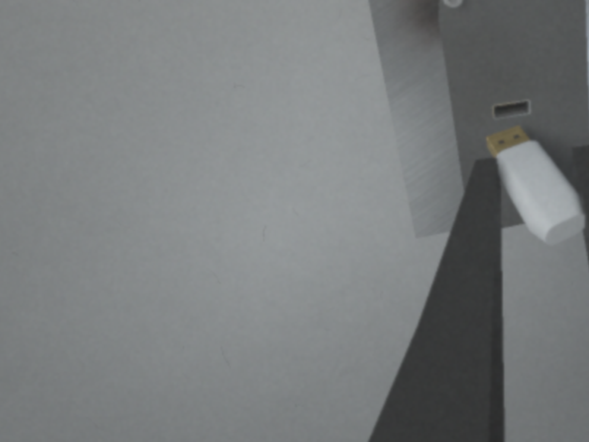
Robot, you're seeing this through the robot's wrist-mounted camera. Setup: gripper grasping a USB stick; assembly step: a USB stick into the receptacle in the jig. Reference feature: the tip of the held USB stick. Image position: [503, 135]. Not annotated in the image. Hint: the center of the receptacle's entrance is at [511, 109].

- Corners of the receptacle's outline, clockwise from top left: [493, 106], [528, 100], [529, 112], [494, 118]
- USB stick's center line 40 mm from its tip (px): [557, 215]
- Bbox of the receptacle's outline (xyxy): [493, 100, 529, 118]
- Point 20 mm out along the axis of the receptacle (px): [519, 143]
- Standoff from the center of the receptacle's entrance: 6.7 mm
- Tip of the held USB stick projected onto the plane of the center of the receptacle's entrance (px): [501, 125]
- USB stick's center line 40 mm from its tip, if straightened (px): [518, 225]

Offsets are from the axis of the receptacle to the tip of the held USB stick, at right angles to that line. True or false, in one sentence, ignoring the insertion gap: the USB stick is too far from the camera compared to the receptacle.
True, it is too far from the camera.

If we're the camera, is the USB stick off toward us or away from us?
away from us

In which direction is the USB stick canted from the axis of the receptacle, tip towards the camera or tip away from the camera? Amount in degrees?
Towards, 3 deg

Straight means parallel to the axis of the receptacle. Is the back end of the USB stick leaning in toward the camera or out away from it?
away

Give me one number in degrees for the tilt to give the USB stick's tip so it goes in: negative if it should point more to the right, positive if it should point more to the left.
-15°

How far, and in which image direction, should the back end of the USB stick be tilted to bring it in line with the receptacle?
15° to the left
